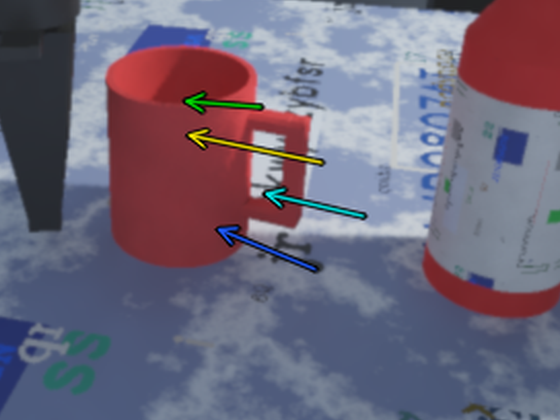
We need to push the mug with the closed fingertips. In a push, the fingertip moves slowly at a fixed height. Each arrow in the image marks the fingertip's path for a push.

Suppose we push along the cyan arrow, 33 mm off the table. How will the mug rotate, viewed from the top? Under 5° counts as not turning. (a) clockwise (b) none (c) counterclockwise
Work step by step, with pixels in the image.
The push goes from [363, 216] to [266, 194].
In the image, it goes mostly left.
The center of mass is at [191, 166]. Projected to the push's height, it's at [191, 175].
The push's line passes through the center of mass.
Pushing left, through the center of mass, slides it with almost no turn.
Answer: b
